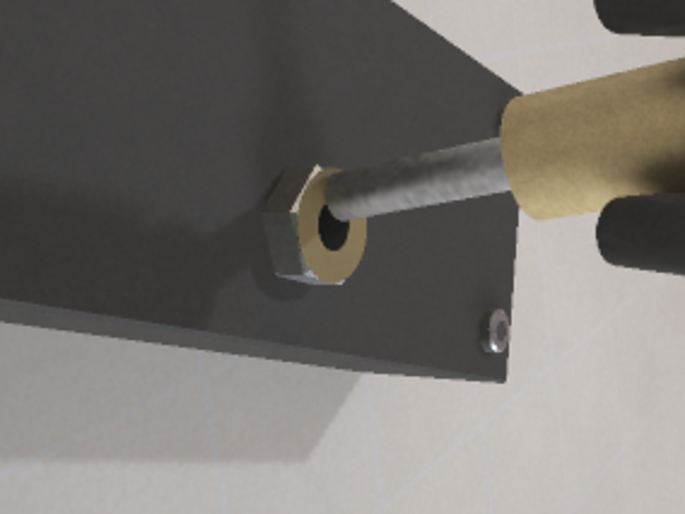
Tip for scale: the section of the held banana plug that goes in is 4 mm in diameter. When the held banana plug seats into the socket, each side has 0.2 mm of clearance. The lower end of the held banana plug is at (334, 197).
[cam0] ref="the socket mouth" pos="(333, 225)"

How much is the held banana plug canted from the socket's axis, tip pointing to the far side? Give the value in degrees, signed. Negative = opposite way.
0

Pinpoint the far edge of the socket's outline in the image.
(348, 224)

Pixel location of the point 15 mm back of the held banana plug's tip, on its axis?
(494, 165)

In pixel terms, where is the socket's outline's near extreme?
(317, 226)

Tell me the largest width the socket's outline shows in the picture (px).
52

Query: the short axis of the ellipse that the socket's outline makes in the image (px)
31

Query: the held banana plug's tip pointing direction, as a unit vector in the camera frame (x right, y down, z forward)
[-0.83, 0.17, 0.52]

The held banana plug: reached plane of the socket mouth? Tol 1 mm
Yes

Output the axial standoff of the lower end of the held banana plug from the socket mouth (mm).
0.3

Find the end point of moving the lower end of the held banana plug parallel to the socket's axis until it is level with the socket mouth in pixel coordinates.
(331, 197)

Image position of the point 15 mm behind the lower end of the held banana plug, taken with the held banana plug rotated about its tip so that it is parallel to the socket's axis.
(497, 192)
